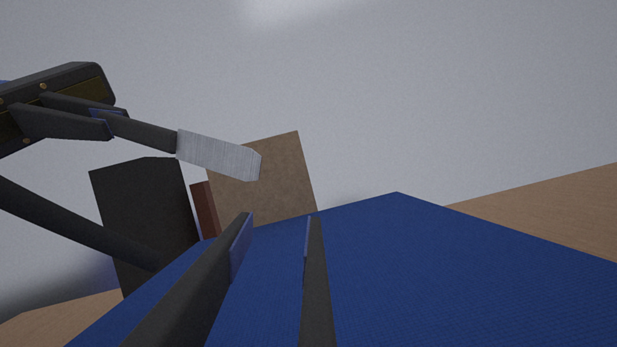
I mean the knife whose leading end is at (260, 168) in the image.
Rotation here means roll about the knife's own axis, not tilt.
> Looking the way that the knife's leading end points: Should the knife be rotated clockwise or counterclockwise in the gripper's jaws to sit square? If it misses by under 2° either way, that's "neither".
Clockwise
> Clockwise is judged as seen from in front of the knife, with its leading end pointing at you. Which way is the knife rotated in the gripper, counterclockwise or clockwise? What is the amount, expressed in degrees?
Clockwise, 25°
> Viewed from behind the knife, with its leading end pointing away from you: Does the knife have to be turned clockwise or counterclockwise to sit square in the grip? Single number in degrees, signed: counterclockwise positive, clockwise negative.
-25
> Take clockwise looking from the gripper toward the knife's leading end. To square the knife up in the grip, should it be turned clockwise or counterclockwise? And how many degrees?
Clockwise, 25°
